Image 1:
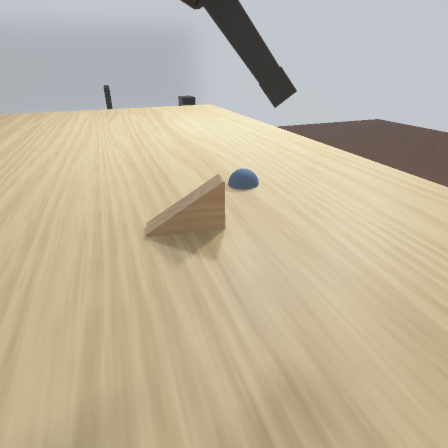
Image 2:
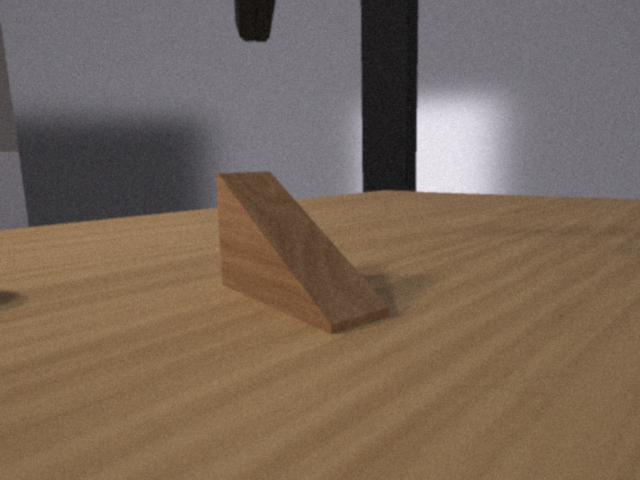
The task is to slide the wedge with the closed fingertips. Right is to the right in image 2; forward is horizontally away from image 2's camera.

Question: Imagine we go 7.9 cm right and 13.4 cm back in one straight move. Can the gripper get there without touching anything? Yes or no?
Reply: Yes
